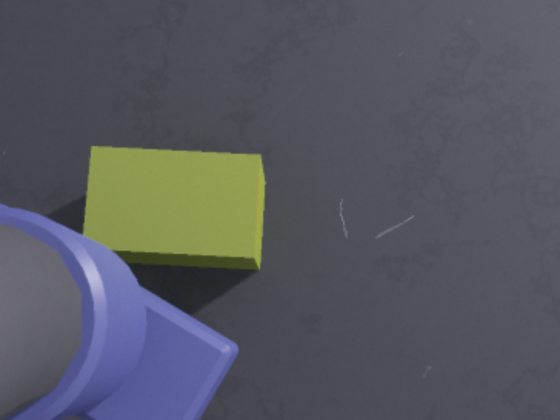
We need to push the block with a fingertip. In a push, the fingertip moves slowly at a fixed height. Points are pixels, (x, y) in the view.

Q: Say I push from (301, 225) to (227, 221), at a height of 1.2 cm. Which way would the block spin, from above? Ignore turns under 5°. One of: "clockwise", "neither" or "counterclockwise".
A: neither
